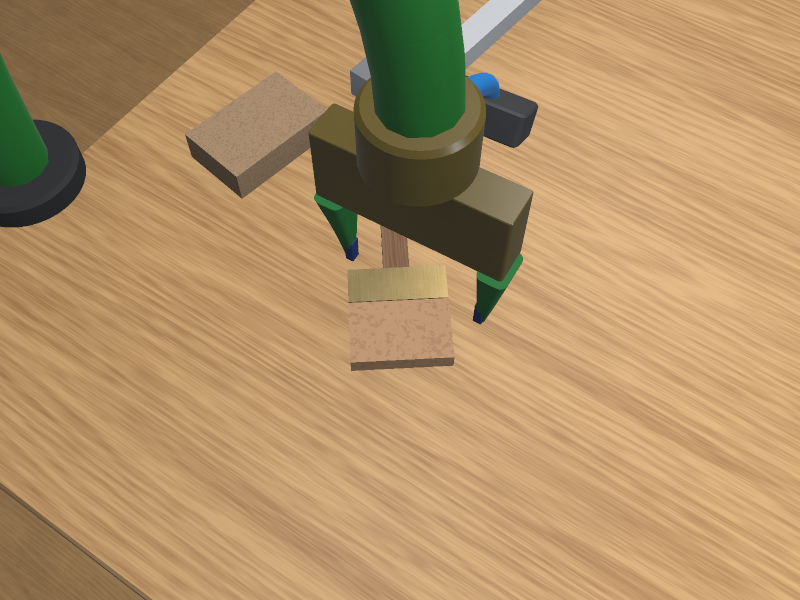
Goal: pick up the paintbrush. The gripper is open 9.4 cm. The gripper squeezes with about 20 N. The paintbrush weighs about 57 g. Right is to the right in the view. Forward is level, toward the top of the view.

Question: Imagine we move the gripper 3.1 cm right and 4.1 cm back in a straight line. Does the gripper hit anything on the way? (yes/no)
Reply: yes
